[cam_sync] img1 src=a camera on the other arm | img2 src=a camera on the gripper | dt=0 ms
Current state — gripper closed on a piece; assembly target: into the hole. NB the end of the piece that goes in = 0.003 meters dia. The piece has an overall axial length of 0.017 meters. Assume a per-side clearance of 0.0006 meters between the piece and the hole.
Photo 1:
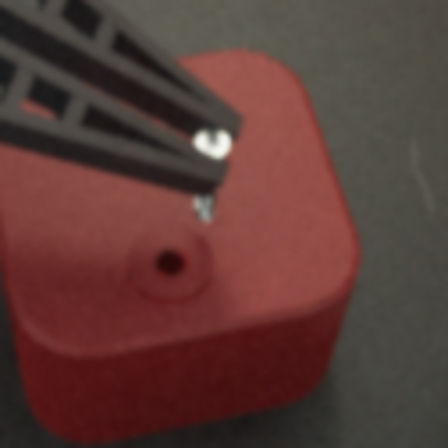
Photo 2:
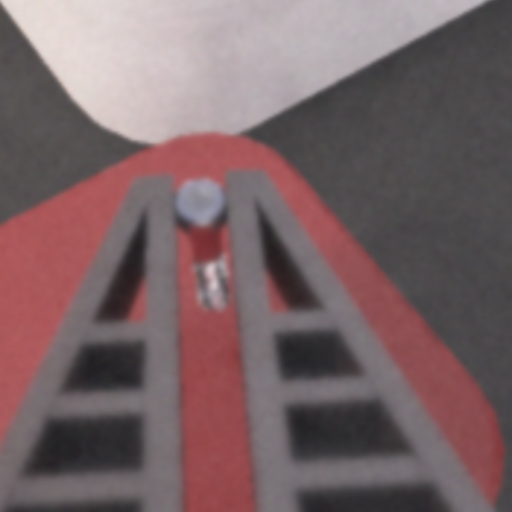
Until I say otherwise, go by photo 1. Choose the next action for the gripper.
Swing the piece's back end 2.8° closer to the camera, pivoting on its bottom. Move the piece 4.4 mm left and 7.1 mm closer to the camera. Then slide it straight in.
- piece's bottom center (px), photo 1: x=205, y=212
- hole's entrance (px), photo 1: x=170, y=260
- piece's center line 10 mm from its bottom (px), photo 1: x=209, y=172
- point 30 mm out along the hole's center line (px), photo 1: x=177, y=143
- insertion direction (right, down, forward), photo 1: [-0.01, 0.48, 0.87]
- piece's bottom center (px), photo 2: x=215, y=298
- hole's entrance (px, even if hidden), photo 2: x=300, y=332
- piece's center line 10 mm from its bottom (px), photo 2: x=206, y=242
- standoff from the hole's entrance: 2.4 mm
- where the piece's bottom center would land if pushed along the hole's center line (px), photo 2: x=215, y=310
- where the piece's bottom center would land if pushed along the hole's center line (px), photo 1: x=204, y=220
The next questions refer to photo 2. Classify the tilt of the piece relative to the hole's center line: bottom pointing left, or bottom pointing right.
right
